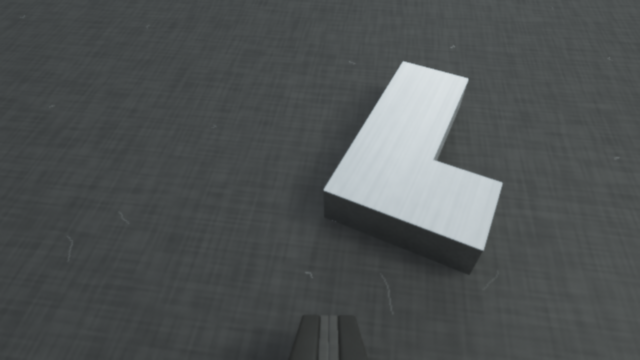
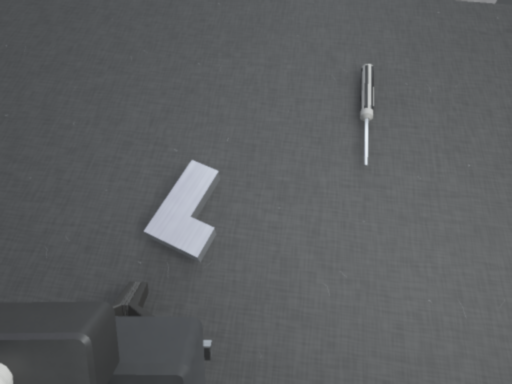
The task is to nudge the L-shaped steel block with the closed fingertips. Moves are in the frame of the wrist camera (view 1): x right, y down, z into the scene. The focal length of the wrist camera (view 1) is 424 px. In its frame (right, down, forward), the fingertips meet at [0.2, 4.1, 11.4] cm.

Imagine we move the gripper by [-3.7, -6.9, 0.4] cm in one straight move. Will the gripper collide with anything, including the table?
No.
